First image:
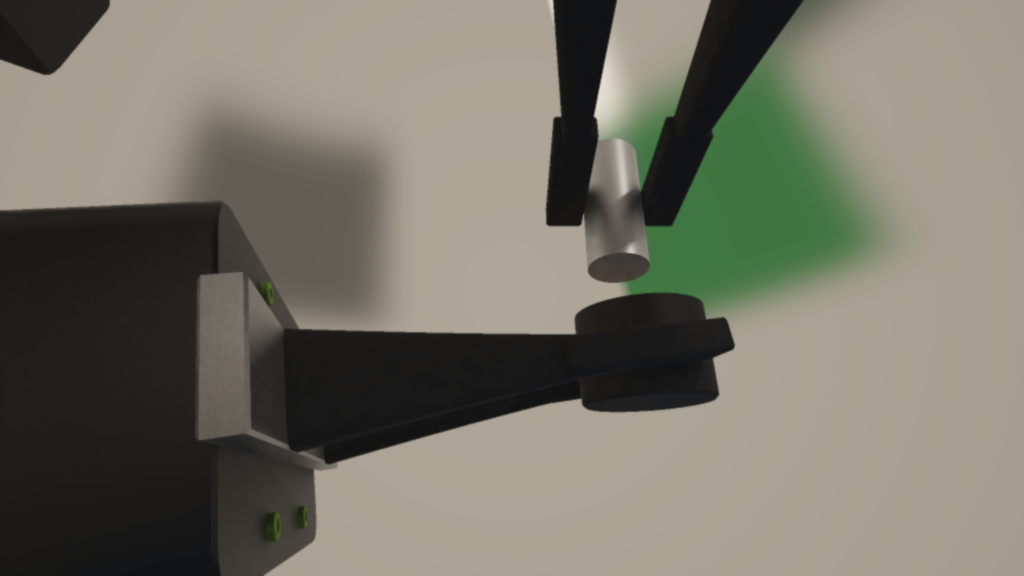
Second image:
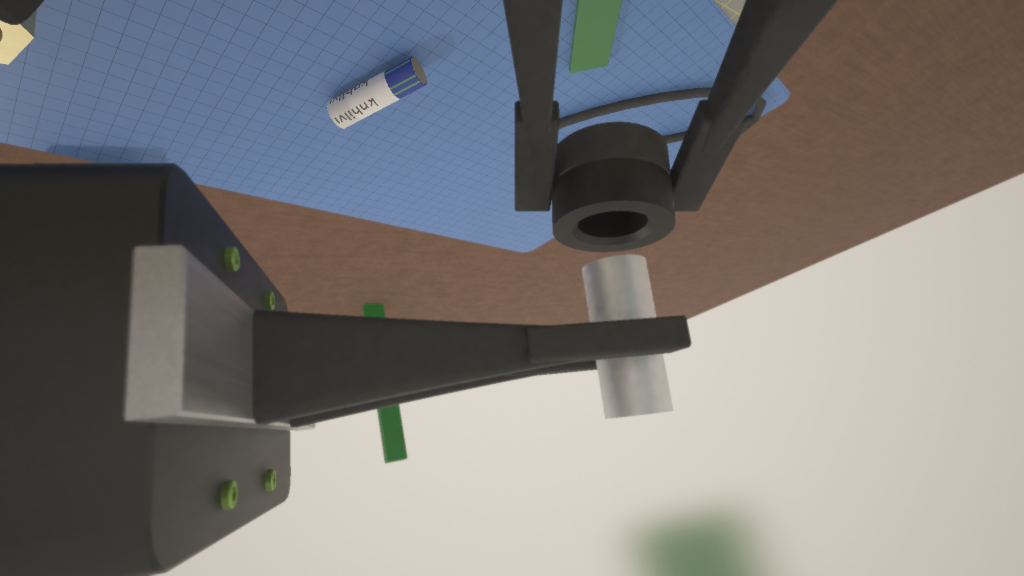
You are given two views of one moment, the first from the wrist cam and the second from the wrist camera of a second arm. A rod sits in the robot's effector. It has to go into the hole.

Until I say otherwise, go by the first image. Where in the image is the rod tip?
[618, 268]
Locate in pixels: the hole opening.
[637, 313]
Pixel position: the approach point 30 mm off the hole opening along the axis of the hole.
[624, 214]
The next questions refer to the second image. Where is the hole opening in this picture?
[612, 229]
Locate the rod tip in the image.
[613, 264]
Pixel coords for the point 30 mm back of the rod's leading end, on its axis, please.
[632, 377]
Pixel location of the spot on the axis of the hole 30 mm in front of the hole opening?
[619, 333]
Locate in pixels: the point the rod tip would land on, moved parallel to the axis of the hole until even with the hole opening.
[610, 222]
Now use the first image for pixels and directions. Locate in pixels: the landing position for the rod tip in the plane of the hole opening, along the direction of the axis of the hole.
[623, 311]
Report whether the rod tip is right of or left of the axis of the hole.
Left
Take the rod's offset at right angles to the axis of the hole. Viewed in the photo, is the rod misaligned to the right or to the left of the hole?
Left
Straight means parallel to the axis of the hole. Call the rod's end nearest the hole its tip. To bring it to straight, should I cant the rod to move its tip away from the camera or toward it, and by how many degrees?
Tip away from the camera, 8°
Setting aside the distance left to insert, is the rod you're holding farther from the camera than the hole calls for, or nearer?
Nearer
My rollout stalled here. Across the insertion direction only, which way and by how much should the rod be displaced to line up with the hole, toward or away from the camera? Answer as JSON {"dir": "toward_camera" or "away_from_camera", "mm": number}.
{"dir": "away_from_camera", "mm": 3.2}
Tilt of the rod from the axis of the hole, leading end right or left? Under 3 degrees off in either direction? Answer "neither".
neither
